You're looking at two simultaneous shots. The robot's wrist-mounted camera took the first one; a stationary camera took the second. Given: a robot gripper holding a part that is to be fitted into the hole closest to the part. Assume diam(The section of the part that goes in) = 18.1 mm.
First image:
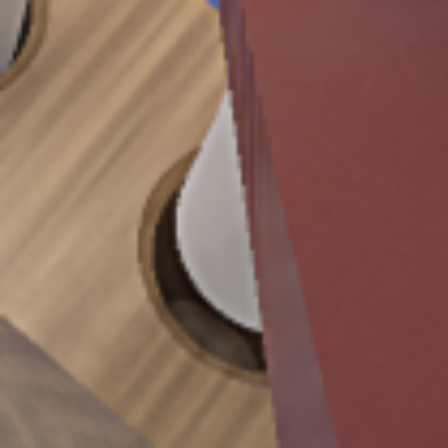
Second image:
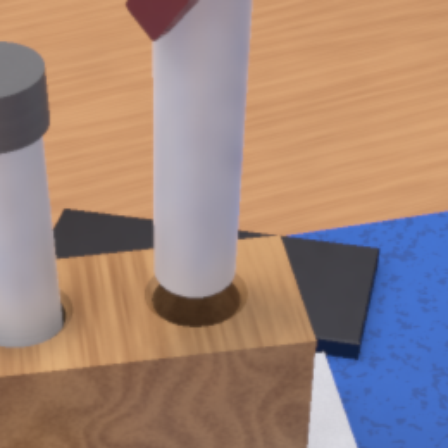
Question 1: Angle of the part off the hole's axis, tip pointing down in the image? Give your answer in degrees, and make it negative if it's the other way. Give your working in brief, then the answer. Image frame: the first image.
Tip at (274, 233)
10 mm back along its center line: (292, 207)
If it were straight, that would be at (298, 197)
The difference has a component of 10.2 px down in the image
At about 11.43 px/mm, that's 10.2 / 11.43 = 0.9 mm
Its back end leans asin(0.9 / 10) = 5° that way, so its tip points up in the image
Final answer: -5
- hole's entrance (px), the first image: (261, 258)
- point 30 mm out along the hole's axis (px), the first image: (335, 145)
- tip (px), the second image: (194, 271)
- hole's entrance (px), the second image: (196, 293)
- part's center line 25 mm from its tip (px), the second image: (197, 184)
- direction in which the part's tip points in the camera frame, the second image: [0.01, 0.63, 0.78]
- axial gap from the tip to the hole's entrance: 6.1 mm
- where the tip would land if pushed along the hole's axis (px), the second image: (194, 292)
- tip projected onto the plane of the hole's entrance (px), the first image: (261, 254)

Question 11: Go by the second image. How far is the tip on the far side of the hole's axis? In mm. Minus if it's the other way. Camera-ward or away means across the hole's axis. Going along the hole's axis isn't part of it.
0.2

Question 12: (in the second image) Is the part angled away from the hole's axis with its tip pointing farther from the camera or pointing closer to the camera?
farther
